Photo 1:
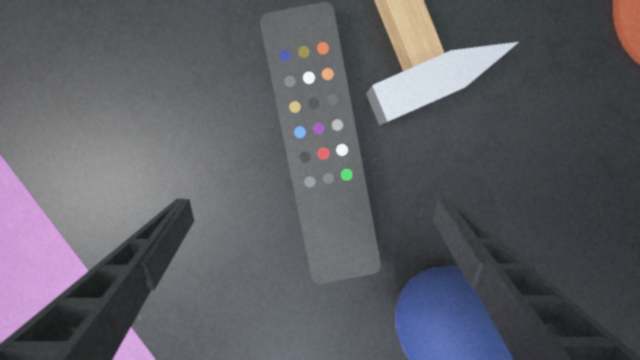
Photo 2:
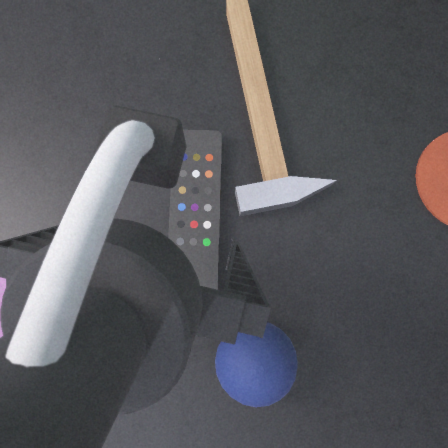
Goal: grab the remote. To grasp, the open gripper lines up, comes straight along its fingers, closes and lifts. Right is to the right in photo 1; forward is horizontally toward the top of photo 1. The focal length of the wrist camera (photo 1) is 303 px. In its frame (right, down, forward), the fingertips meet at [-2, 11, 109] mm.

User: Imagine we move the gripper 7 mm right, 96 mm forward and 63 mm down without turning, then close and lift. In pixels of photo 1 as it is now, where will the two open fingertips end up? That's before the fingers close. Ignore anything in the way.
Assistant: [246, 15] and [405, 17]

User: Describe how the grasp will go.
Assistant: The fingers miss it, and close on air.

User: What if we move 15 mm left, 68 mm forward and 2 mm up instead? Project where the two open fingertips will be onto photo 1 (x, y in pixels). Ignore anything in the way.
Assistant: [140, 9] and [399, 11]

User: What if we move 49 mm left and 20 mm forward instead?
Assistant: [51, 153] and [300, 154]

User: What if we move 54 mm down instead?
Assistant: [232, 193] and [395, 193]

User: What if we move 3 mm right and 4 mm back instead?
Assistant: [200, 221] and [441, 220]

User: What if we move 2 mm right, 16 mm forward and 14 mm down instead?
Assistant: [211, 164] and [427, 165]

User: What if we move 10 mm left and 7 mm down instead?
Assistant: [172, 206] and [401, 206]

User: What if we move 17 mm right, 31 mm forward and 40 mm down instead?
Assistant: [259, 131] and [438, 132]
